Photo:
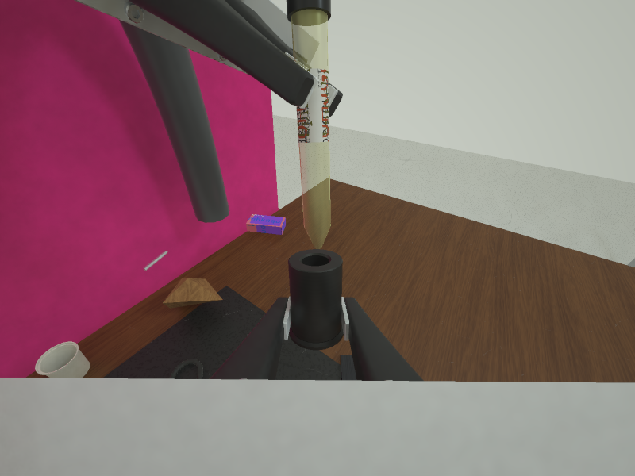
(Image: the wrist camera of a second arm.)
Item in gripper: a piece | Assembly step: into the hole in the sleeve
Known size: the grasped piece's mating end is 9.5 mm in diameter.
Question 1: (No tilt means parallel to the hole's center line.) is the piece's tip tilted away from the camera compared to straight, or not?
yes
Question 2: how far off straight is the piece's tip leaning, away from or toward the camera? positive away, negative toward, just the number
+3°
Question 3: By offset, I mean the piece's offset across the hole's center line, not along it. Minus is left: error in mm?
1 mm
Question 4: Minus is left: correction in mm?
-1 mm
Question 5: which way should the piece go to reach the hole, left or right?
left
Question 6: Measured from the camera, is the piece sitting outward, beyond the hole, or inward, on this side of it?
Inward
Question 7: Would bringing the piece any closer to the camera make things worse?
Yes
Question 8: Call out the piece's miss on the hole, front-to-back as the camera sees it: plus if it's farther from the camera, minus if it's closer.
-11 mm
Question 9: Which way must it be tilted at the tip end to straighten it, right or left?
left
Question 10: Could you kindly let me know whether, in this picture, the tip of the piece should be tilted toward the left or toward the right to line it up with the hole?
The tip should be tilted toward the left.
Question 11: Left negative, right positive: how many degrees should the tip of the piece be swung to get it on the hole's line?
-2°
